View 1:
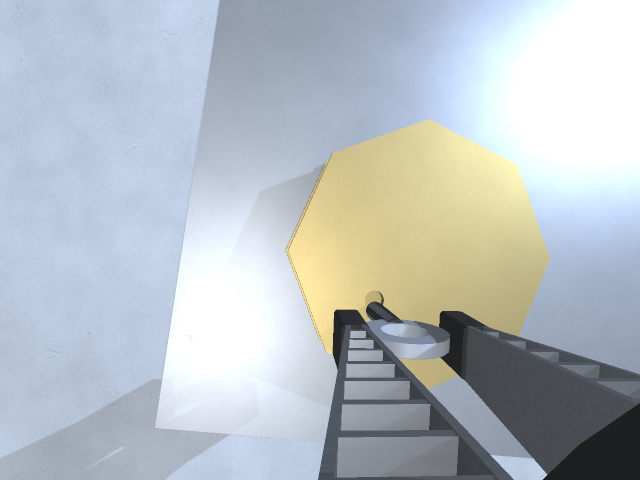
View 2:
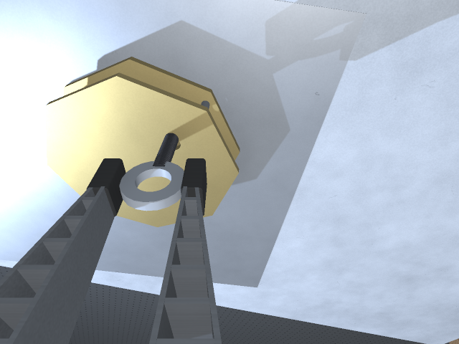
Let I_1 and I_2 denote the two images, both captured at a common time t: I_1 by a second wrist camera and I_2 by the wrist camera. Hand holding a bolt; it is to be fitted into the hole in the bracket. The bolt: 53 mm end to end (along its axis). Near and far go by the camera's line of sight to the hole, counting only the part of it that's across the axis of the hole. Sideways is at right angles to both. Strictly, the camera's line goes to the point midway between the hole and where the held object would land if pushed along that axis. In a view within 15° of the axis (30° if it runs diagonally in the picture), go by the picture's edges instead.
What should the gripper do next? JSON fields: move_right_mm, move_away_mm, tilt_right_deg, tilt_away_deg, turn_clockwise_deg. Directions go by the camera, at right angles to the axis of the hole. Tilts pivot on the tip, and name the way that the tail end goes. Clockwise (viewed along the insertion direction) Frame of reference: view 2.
{"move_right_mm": 1.7, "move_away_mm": 3.9, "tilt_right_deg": 1, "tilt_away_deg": 4, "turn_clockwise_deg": 0}

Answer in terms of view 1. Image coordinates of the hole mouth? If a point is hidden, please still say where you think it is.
(374, 300)

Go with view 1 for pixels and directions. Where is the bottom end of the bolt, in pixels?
(374, 310)

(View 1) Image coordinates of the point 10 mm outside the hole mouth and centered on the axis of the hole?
(380, 303)

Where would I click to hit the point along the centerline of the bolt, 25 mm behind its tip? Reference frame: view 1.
(392, 326)

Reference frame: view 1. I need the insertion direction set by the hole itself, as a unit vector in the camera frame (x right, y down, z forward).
[-0.13, 0.01, 0.99]

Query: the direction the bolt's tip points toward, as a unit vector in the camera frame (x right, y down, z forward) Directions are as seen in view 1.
[-0.13, -0.07, 0.99]

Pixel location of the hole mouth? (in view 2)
(173, 144)

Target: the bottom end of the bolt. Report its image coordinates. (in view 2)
(171, 138)

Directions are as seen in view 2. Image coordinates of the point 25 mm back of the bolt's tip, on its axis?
(161, 165)

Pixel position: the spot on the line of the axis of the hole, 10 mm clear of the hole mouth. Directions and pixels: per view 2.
(169, 155)

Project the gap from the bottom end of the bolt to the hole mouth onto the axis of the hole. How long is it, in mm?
0.4 mm

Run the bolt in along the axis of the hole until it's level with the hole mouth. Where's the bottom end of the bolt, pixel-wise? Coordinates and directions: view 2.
(171, 138)

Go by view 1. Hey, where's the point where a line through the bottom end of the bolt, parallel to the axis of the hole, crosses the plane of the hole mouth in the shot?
(374, 310)
